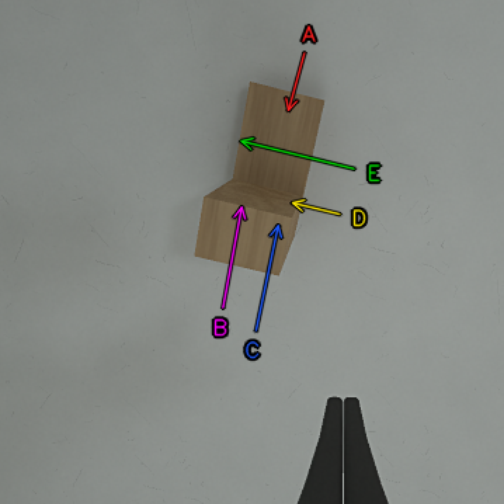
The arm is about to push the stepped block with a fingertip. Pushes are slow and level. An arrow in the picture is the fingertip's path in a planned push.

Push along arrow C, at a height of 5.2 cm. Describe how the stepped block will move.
It slides, and turns counterclockwise by about 20° (seen from above).
